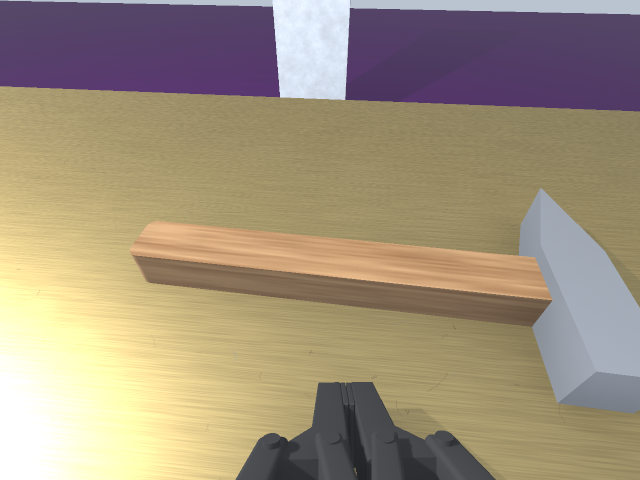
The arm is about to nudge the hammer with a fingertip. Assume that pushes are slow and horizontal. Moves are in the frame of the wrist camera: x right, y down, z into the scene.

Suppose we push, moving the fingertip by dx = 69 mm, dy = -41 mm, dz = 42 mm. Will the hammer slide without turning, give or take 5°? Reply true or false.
false

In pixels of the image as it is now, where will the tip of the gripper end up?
(482, 283)
